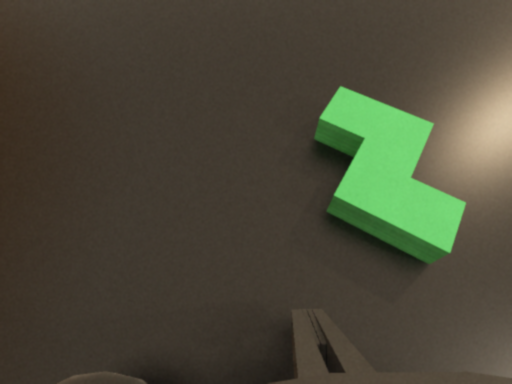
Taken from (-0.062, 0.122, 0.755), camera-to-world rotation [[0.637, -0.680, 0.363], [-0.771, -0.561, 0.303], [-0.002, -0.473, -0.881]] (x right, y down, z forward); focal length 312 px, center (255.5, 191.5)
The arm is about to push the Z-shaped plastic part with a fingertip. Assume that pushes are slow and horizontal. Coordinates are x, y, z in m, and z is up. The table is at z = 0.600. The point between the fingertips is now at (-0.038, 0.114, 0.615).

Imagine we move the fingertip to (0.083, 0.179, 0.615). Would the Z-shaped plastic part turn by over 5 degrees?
Yes.

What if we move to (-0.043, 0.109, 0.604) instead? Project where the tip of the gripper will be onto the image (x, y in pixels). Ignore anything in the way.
(305, 342)

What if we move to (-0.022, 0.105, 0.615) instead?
(344, 305)
